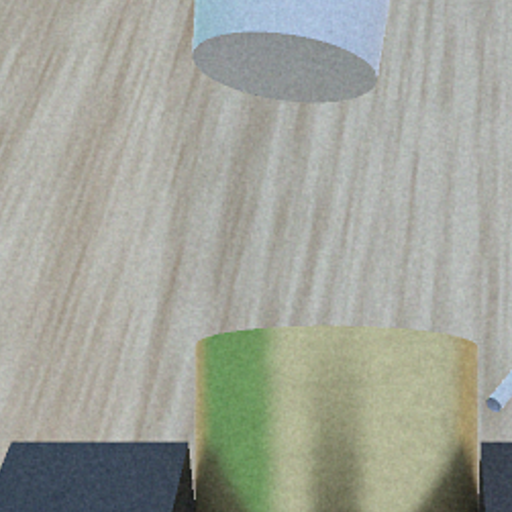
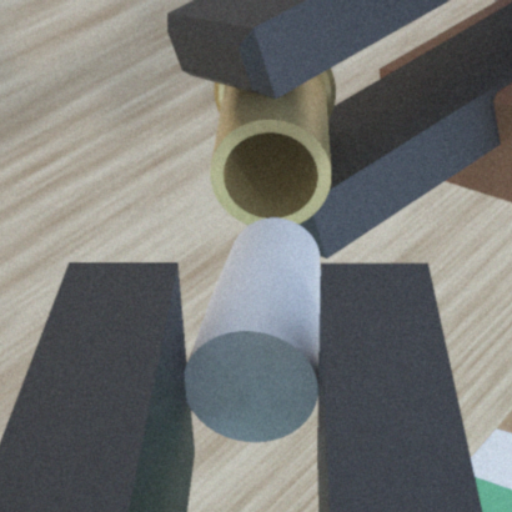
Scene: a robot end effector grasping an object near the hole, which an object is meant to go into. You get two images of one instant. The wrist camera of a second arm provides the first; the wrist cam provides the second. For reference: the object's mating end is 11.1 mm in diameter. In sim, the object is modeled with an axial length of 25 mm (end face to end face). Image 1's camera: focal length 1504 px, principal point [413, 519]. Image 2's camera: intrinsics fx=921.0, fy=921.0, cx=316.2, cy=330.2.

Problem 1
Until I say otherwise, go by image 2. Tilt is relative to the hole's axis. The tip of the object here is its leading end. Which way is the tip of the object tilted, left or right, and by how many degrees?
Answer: Right, 4 degrees

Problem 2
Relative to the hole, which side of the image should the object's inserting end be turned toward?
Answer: Left

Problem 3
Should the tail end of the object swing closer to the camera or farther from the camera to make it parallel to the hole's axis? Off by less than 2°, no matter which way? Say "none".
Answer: farther

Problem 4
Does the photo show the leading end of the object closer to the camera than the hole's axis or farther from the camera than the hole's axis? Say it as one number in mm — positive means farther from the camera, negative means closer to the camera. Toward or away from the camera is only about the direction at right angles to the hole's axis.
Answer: 2.6

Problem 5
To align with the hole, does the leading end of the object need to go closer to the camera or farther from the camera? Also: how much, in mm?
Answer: closer, 2.6 mm
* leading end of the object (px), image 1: [285, 69]
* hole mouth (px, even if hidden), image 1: [337, 348]
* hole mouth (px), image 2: [270, 176]
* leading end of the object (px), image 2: [275, 258]
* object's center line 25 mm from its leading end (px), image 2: [250, 388]
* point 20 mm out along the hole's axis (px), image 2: [266, 263]
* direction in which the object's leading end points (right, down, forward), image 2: [0.05, -0.52, 0.85]
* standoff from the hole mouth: 14.6 mm
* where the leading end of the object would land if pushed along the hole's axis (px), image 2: [278, 196]
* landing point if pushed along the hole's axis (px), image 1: [284, 347]

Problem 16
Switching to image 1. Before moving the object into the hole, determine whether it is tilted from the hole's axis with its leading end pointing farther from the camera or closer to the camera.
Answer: closer

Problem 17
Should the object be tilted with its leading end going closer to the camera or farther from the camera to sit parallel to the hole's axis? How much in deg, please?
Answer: farther, 2°
